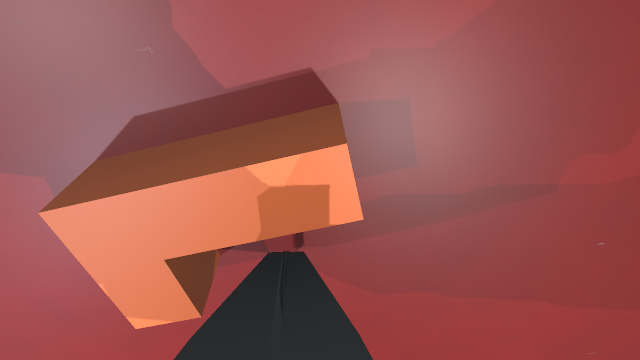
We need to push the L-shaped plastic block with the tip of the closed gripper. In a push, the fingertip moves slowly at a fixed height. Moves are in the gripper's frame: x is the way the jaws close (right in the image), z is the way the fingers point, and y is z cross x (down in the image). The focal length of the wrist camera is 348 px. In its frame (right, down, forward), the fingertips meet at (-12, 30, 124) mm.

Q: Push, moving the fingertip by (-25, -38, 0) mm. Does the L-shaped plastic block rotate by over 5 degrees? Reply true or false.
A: true
